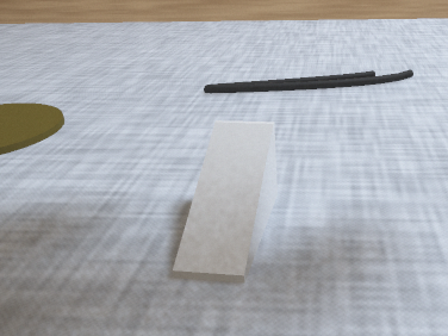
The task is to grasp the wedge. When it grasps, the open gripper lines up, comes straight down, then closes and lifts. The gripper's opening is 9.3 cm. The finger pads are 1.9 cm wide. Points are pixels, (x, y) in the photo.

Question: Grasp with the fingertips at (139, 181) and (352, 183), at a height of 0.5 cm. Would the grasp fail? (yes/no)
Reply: no
